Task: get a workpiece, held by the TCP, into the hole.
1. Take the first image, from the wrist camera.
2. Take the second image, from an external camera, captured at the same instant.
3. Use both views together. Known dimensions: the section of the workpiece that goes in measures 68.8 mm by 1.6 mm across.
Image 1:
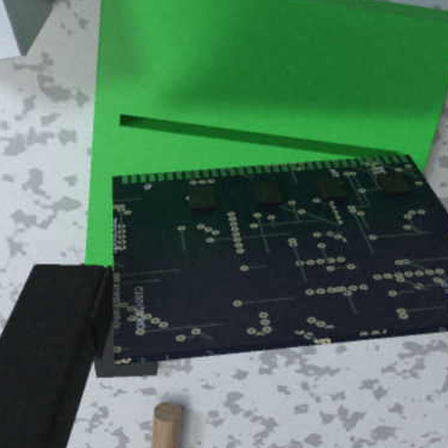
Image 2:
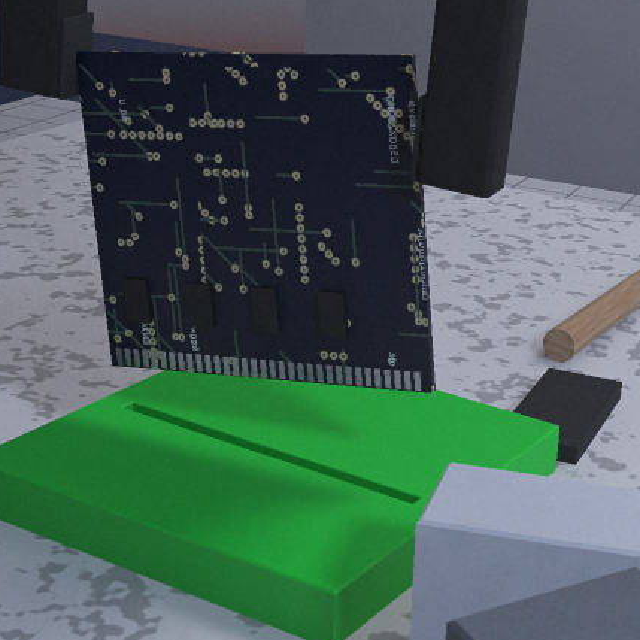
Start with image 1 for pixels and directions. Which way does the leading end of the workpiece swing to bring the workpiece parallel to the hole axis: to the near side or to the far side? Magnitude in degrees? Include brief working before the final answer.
Leading end at [263, 167]
50 mm back along its center line: [307, 296]
If it were straight, that would be at [272, 297]
The difference has a component of 3.1 px to the far side
At about 4.49 px/mm, that's 3.1 / 4.49 = 0.7 mm
Its rear end leans asin(0.7 / 50) = 1° that way, so its leading end points to the near side
Final answer: Far side, 1 deg
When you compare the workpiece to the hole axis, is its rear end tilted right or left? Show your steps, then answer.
Leading end at [263, 167]
50 mm back along its center line: [307, 296]
If it were straight, that would be at [272, 297]
The difference has a component of 34.3 px right
At about 5.57 px/mm, that's 34.3 / 5.57 = 6.2 mm
Its rear end leans asin(6.2 / 50) = 7° that way, so its leading end points left
Final answer: Right
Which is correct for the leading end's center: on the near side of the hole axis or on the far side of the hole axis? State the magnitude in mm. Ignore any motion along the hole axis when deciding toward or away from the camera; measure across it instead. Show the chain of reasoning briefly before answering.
Image 1: leading end at [263, 167], hole at [263, 139]
Image 2: leading end at [268, 378], hole at [265, 449]
Let g be the gap along the axis, d the offset away from image 1's camera, and s the offset to the right in image 1
s ≈ -0.5 mm
In image 1 it looks 6.4 mm out along the axis: 0.44 g + 0.9 d = 6.4
In image 2 it looks 13.7 mm out along the axis: 0.9 g + 0.4 d + 0.18 s = 13.7
Solving: g = 15.5 mm, d = -0.5 mm
Final answer: Near side, 0.5 mm
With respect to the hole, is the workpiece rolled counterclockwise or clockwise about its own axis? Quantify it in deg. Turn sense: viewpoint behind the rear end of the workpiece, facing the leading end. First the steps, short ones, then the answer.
Across its leading end, its midline runs from [118, 178] to [403, 157]
Matched to the hole, that would run from [118, 157] to [399, 177]
So it's rolled about 9° counterclockwise
Final answer: Counterclockwise, 9 deg
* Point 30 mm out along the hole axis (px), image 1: [268, 200]
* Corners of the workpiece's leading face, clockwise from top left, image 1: [118, 175], [403, 154], [402, 160], [118, 181]
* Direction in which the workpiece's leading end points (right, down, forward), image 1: [-0.15, -0.53, 0.84]
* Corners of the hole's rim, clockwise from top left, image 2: [122, 406], [133, 402], [420, 497], [412, 503]
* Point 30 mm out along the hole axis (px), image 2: [268, 306]
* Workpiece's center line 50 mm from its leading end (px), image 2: [244, 121]
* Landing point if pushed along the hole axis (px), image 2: [266, 451]
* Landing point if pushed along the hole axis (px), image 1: [261, 138]
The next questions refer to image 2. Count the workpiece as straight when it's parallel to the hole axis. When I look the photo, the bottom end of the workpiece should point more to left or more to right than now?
left
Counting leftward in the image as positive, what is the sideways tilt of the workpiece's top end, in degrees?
6°
